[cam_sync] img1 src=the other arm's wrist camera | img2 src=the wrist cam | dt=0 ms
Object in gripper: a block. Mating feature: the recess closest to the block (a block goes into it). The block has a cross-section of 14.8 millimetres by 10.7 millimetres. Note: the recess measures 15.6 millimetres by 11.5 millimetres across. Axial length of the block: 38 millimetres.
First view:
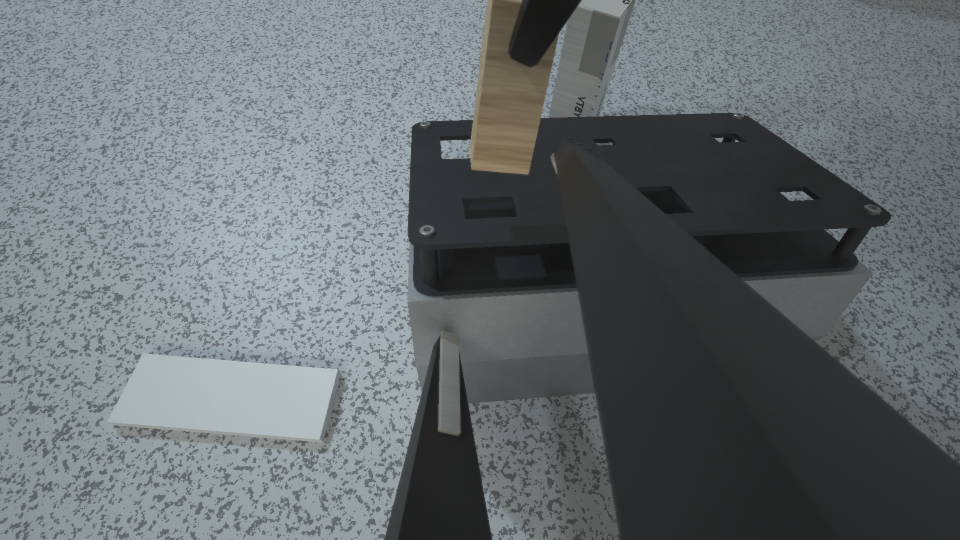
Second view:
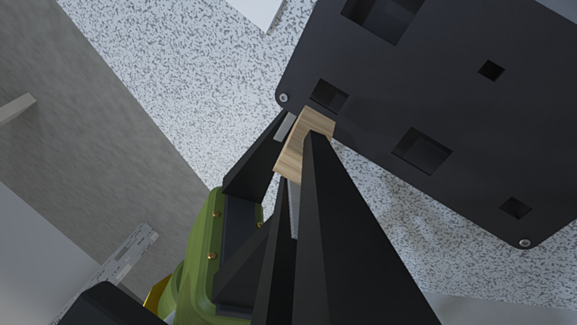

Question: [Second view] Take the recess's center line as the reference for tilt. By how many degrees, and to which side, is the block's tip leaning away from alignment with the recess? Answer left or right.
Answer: 6 degrees, left
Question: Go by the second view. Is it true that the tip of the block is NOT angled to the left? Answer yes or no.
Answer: no
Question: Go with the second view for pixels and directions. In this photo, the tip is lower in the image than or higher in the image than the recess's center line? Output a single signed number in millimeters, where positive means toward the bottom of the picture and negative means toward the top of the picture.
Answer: 6.5
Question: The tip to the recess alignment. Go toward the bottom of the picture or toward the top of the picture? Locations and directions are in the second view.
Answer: Up
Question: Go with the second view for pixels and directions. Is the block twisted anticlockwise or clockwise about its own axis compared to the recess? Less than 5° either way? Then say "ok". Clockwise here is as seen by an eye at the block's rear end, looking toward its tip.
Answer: ok
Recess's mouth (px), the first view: [489, 207]
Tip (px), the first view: [498, 162]
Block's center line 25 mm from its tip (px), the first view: [514, 63]
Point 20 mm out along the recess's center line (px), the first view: [491, 144]
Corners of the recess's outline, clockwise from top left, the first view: [462, 198], [512, 196], [518, 216], [465, 219]
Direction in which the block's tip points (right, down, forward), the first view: [-0.13, 0.76, 0.64]
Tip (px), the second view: [314, 123]
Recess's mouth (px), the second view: [328, 96]
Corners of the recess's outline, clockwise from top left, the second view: [320, 77], [349, 95], [337, 115], [309, 98]
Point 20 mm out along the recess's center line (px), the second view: [318, 111]
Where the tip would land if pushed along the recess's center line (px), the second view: [323, 109]
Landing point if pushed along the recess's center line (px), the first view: [495, 219]
